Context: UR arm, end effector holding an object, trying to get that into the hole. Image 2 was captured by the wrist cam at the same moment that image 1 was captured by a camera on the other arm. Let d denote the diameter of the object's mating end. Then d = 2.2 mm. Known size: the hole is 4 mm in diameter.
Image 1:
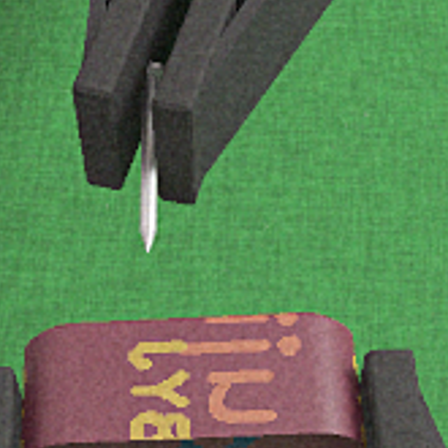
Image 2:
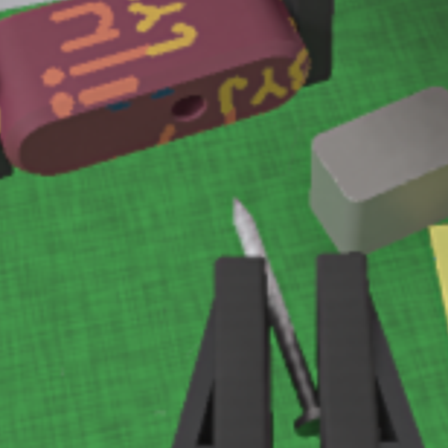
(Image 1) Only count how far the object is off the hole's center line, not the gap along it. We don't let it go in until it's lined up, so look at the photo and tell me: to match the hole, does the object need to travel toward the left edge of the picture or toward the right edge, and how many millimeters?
Toward the right edge, 1 mm
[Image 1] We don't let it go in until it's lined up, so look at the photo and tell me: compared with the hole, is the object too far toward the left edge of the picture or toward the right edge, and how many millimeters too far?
Toward the left edge, 1 mm
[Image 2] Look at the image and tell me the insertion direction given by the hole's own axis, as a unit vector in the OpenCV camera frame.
[-0.32, -0.82, 0.47]
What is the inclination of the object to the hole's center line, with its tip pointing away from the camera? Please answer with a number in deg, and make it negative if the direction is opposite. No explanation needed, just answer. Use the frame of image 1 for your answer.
0
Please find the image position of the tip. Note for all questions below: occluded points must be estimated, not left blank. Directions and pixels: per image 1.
[147, 251]
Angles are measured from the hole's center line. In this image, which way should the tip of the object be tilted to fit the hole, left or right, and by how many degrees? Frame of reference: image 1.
Right, 2 degrees
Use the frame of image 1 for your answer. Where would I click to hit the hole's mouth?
[159, 343]
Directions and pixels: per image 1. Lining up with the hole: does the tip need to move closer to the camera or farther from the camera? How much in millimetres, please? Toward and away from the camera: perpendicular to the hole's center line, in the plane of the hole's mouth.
1 mm closer
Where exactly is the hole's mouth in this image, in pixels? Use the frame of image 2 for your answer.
[188, 108]
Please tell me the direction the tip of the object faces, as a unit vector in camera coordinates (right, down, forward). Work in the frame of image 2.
[-0.29, -0.83, 0.48]
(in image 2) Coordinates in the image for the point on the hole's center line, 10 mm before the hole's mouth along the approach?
[215, 173]
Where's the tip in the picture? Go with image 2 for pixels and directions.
[235, 198]
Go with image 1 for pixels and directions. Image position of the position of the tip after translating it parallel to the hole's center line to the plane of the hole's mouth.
[150, 346]
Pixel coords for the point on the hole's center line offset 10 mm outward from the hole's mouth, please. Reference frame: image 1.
[158, 273]
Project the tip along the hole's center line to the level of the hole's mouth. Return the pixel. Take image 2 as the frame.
[198, 108]
